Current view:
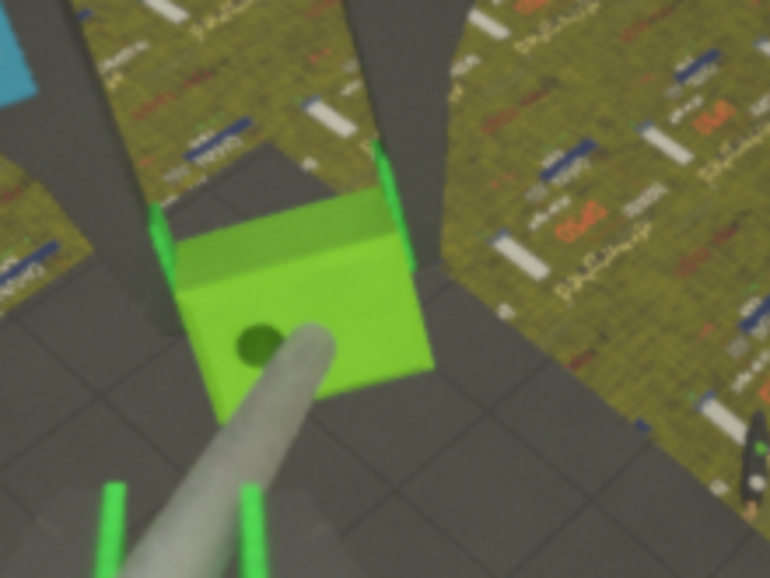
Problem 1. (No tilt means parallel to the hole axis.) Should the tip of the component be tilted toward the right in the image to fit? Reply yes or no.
no
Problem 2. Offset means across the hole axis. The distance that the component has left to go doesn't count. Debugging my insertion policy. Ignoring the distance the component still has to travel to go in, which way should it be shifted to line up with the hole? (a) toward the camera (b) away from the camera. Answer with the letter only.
b
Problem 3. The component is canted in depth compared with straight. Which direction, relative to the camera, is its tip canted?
Away from the camera
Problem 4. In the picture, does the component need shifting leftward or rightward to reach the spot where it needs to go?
It needs shifting leftward.
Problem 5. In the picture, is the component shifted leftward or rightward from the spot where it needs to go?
It's shifted rightward.
